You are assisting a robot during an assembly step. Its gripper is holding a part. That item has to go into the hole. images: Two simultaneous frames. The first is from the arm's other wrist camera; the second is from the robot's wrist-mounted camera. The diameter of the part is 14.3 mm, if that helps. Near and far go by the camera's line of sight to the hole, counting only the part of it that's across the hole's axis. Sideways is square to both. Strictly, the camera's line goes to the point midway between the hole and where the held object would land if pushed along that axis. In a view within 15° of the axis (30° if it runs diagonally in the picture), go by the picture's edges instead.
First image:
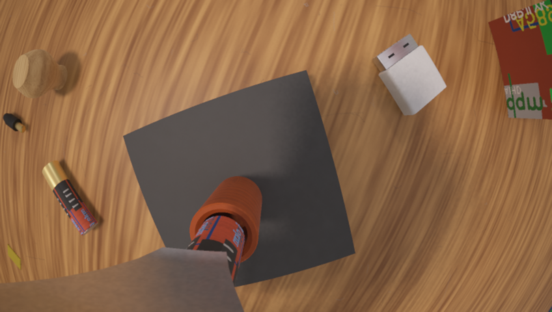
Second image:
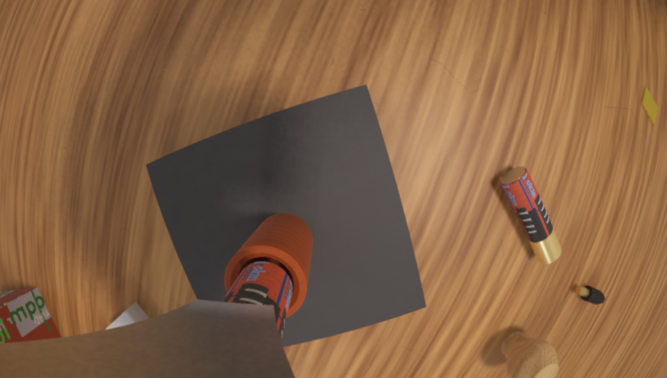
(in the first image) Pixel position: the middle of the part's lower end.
(221, 236)

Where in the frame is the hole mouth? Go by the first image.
(223, 236)

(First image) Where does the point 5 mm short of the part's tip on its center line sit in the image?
(218, 243)

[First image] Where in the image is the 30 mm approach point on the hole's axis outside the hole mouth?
(198, 297)

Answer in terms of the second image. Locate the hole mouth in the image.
(264, 286)

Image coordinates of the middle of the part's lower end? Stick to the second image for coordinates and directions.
(265, 286)

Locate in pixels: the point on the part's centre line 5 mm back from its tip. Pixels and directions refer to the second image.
(261, 295)

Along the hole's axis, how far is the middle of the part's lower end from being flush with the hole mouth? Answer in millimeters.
0 mm

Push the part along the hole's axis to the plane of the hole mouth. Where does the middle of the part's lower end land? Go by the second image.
(265, 286)

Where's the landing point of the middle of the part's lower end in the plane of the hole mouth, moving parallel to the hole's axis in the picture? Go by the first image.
(222, 236)

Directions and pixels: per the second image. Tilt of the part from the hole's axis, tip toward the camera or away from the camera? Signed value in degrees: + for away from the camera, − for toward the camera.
0

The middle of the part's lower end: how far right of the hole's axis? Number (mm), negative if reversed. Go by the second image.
0

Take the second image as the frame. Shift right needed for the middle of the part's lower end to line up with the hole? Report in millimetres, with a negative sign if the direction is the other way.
0
